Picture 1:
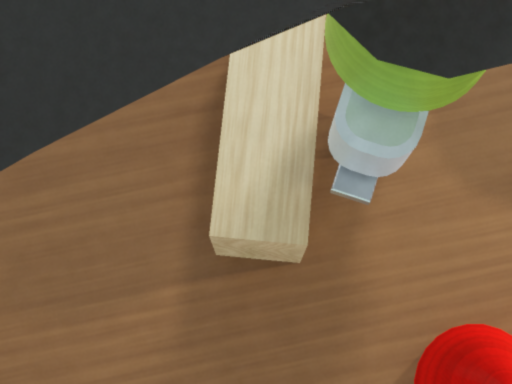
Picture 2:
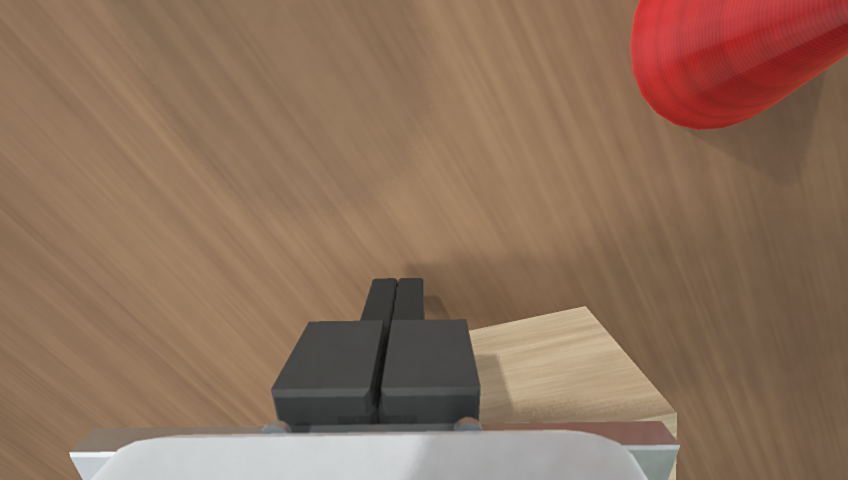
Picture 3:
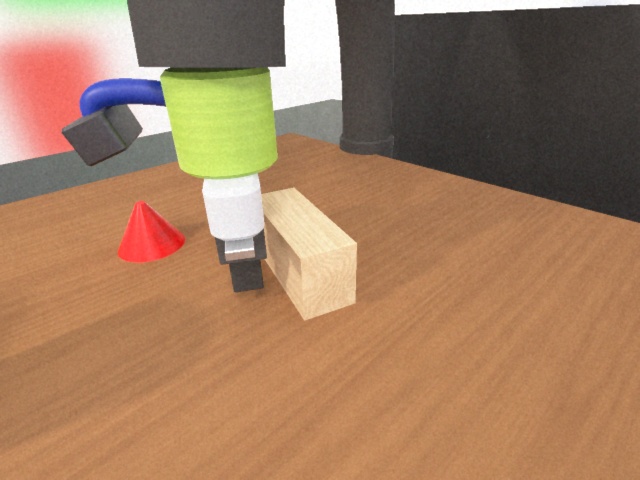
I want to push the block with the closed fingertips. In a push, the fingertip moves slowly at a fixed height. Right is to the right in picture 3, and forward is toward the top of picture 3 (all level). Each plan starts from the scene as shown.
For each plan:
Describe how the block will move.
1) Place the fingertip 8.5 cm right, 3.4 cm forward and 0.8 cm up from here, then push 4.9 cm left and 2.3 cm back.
It slides, and turns clockwise by about 35° (seen from above).
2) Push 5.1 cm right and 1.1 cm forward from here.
It slides, and turns counterclockwise by about 30° (seen from above).
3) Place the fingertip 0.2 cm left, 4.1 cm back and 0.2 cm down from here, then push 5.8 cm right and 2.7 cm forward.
It slides, and turns counterclockwise by about 30° (seen from above).
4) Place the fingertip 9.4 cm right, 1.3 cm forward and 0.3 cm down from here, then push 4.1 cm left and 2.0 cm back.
It slides, and turns clockwise by about 35° (seen from above).
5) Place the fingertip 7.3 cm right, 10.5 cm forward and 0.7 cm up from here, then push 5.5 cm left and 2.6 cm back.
It slides, and turns counterclockwise by about 30° (seen from above).
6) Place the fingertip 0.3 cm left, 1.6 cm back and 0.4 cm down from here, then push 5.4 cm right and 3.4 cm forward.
It slides, and turns counterclockwise by about 35° (seen from above).
